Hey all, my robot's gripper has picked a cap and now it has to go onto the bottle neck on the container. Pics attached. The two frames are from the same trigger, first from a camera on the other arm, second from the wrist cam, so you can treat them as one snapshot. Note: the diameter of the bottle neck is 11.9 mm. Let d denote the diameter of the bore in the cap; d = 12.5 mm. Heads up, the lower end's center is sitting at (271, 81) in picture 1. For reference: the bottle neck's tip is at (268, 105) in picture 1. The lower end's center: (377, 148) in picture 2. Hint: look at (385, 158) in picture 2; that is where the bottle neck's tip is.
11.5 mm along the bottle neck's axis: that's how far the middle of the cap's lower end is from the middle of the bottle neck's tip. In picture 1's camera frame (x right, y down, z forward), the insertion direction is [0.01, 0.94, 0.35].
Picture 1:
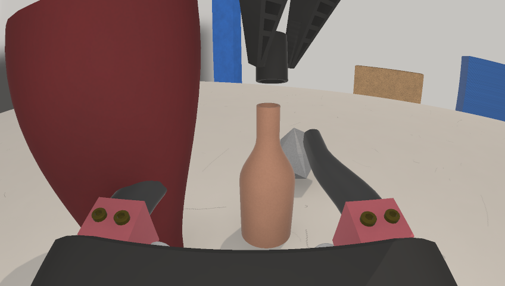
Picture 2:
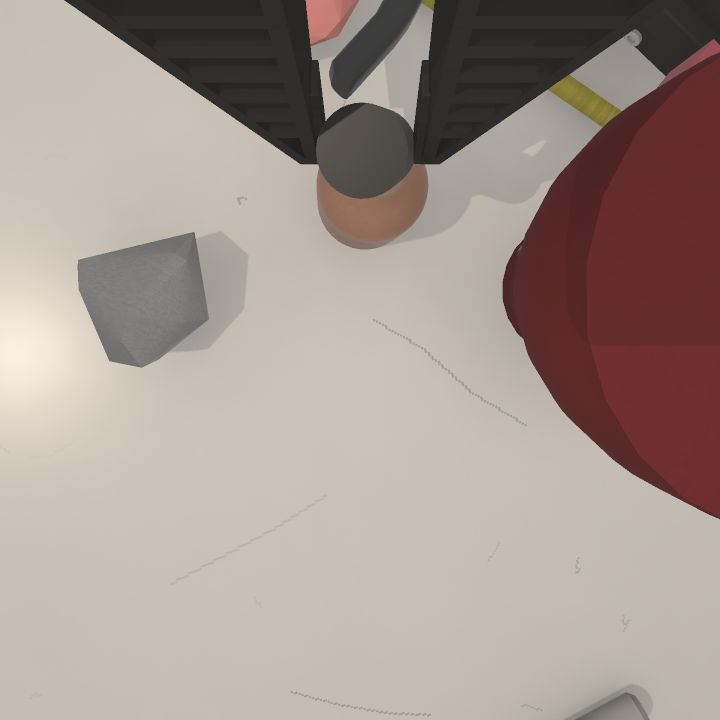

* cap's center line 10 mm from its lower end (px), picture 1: (271, 61)
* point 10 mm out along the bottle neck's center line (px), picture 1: (268, 85)
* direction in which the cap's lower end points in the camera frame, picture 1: [0.00, 1.00, 0.08]
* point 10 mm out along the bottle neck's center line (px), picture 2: (389, 149)
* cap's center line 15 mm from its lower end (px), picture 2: (368, 150)
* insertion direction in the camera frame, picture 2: [-0.06, -0.09, 0.99]
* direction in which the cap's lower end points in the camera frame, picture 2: [0.12, -0.29, 0.95]
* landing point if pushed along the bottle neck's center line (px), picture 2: (373, 159)
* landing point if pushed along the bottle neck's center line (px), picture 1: (271, 104)
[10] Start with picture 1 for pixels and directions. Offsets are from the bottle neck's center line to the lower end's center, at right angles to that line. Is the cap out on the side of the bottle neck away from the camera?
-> Yes
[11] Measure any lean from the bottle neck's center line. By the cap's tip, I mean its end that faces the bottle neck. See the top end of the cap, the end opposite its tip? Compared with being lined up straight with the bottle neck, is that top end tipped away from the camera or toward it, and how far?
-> Away from the camera, 16 degrees.
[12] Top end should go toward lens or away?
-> toward
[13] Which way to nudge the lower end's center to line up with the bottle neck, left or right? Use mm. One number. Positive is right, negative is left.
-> -2
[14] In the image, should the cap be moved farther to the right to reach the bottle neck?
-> No
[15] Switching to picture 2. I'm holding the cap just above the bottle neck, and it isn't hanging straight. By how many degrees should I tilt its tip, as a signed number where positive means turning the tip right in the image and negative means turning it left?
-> -11°
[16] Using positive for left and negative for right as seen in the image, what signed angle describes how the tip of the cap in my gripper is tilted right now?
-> -11°
